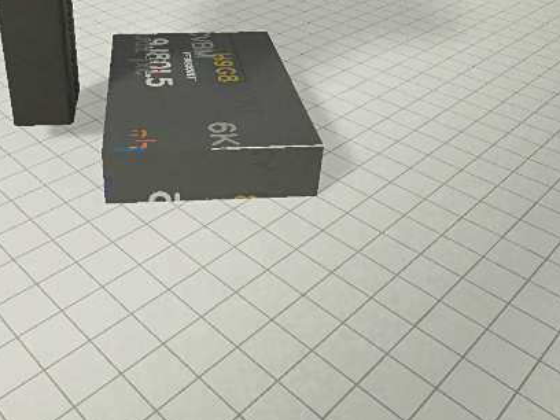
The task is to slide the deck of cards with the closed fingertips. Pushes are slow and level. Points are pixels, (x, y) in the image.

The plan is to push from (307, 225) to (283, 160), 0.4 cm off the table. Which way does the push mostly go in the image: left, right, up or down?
up

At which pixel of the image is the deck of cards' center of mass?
(199, 103)

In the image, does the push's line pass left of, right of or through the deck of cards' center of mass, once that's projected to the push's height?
Right of it

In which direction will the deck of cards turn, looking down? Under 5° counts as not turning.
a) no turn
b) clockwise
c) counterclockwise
c
